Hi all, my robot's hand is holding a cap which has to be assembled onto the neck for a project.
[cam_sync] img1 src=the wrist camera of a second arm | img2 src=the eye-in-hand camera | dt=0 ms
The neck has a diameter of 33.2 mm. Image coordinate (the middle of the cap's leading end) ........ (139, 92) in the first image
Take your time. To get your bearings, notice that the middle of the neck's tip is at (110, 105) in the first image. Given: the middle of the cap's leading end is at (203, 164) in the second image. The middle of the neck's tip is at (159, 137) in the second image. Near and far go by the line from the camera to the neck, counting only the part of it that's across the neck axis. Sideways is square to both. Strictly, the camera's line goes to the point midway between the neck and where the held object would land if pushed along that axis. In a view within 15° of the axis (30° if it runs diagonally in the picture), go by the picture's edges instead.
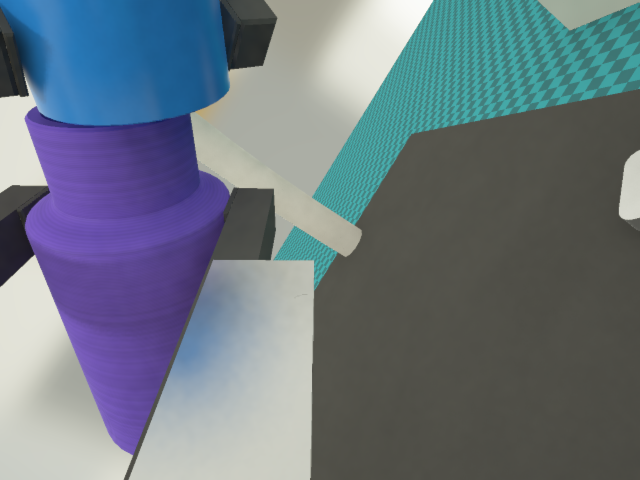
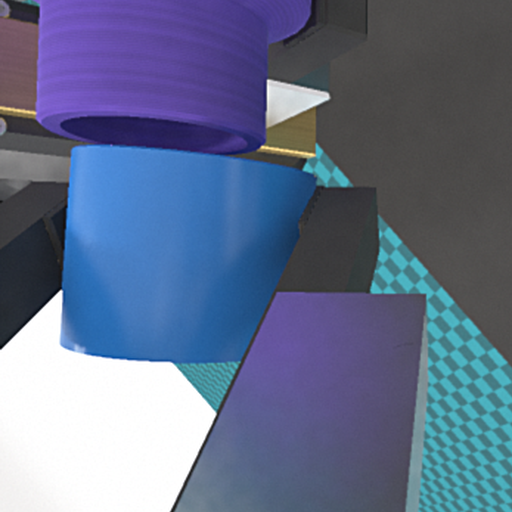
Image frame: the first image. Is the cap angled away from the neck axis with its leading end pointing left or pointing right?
Right
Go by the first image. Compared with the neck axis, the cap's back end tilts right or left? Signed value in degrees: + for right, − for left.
-2.9
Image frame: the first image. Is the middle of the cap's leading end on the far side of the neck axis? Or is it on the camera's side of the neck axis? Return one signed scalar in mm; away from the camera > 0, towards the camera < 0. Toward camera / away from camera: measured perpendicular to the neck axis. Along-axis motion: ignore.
-4
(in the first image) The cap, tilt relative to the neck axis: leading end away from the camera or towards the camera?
Away
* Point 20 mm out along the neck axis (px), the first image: (85, 2)
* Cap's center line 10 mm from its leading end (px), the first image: (126, 42)
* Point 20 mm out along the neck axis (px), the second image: (155, 258)
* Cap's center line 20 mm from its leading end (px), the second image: (194, 279)
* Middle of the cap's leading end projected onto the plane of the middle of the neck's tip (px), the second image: (203, 145)
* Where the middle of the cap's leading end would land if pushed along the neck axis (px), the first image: (142, 108)
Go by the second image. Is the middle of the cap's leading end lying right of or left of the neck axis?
Right
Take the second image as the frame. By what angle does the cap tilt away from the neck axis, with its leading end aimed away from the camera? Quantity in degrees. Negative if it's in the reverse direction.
-4.1
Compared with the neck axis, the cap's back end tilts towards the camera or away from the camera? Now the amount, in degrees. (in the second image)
Away, 4.1°
